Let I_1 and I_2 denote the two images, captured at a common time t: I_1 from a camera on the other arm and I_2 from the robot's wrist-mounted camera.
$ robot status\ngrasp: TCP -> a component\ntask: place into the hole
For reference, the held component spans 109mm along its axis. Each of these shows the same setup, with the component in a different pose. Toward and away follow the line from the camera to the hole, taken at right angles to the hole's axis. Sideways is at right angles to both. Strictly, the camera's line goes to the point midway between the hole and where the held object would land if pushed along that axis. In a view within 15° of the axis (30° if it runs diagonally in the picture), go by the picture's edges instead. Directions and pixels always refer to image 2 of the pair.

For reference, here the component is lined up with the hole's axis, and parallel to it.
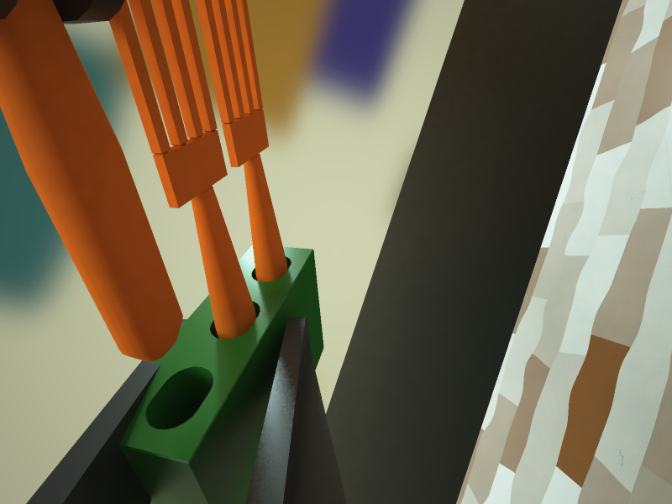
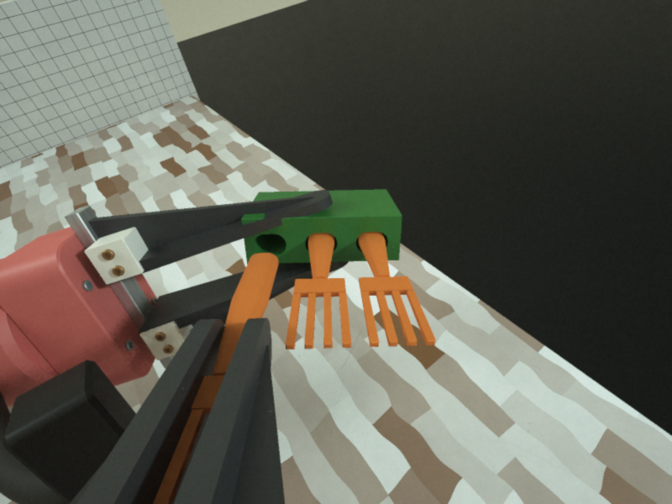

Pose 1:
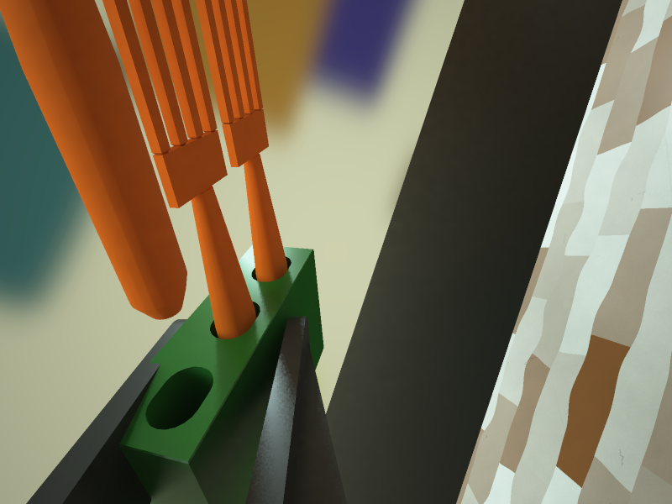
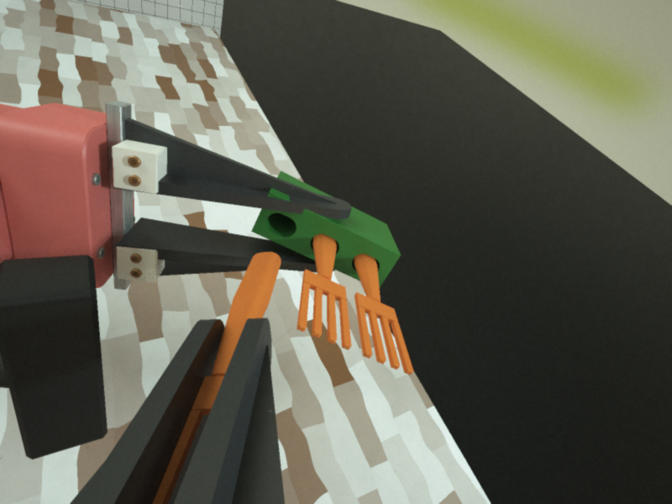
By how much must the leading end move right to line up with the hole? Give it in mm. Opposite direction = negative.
1.1
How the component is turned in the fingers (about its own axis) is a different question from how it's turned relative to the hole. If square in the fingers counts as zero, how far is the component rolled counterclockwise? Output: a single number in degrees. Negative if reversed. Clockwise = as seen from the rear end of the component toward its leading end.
3
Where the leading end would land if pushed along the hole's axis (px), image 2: [275, 235]
